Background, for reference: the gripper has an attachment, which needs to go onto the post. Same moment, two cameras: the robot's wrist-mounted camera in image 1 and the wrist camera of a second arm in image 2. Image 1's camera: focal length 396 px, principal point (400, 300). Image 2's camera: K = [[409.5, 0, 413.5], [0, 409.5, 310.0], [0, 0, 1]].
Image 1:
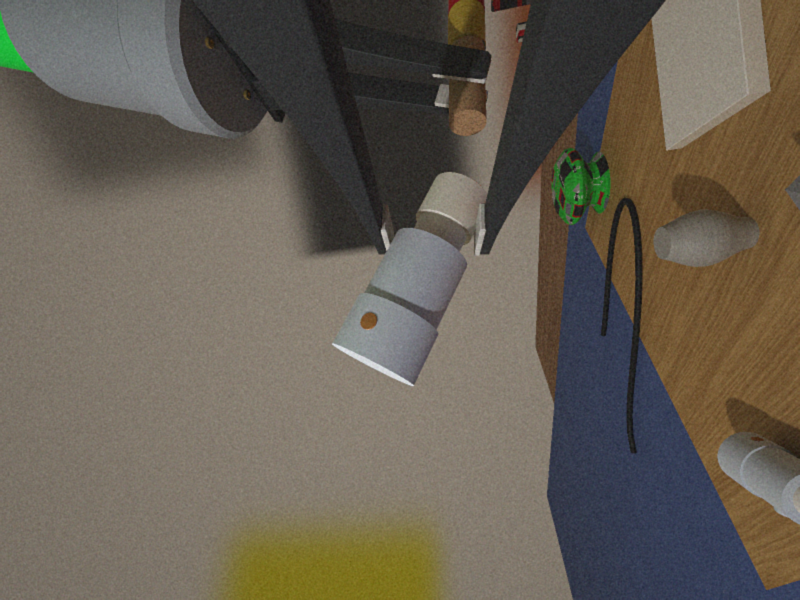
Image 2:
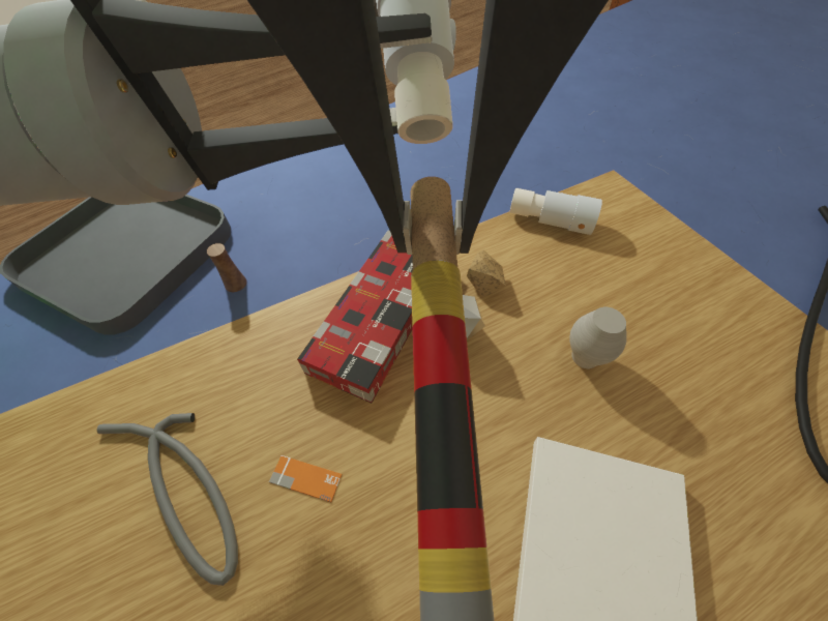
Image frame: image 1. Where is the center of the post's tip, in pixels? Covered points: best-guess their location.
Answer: (467, 123)
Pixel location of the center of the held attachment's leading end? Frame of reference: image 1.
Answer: (461, 191)
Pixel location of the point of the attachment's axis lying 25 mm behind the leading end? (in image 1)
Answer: (435, 241)
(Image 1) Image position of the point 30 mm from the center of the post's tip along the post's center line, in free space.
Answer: (468, 182)
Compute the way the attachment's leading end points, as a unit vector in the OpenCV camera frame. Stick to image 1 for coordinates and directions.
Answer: [0.45, -0.86, 0.23]
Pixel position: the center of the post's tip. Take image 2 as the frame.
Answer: (430, 191)
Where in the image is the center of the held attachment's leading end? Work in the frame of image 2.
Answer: (425, 130)
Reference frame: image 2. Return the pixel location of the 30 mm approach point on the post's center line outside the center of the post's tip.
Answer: (427, 142)
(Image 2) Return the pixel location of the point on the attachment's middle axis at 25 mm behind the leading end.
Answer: (420, 77)
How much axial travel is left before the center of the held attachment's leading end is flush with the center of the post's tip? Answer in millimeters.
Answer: 34.5 mm
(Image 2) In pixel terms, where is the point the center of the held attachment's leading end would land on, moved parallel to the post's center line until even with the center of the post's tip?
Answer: (428, 186)
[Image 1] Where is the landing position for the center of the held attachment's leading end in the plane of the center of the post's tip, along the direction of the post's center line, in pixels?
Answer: (461, 122)
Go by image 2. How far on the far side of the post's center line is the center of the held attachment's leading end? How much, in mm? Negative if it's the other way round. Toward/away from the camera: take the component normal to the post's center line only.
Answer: -2.9
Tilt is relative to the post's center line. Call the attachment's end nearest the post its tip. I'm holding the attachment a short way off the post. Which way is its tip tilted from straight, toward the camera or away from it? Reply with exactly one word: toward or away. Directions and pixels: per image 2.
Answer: away
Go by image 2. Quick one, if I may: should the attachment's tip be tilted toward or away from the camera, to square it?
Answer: Toward
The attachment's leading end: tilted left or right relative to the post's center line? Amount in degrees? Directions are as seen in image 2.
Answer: Right, 2°
